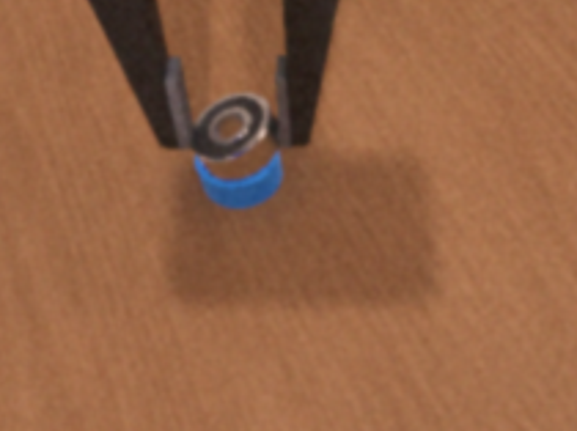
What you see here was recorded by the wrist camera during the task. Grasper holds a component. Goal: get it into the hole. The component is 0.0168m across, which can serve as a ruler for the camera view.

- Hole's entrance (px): (236, 154)
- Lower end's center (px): (243, 145)
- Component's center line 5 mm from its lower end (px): (231, 128)
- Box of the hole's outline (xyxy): [200, 126, 272, 182]
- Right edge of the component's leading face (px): (281, 127)
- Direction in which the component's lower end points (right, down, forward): [0.33, 0.51, 0.79]
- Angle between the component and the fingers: 20 deg
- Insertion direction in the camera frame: [0.06, 0.53, 0.84]
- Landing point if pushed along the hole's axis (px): (264, 227)

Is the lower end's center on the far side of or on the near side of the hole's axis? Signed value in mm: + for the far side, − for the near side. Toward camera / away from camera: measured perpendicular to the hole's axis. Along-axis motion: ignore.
-23.2

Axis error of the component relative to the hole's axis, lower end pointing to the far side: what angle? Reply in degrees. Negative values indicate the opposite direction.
-5
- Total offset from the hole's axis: 23.3 mm
